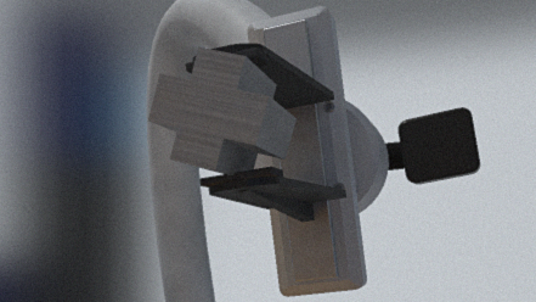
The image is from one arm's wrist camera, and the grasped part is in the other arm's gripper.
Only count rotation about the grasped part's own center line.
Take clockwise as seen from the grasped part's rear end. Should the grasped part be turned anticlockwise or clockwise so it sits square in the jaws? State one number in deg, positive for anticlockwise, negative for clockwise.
-23
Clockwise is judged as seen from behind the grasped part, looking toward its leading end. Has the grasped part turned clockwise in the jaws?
no
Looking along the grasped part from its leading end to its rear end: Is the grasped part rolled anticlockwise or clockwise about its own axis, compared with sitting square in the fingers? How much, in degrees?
clockwise, 23°
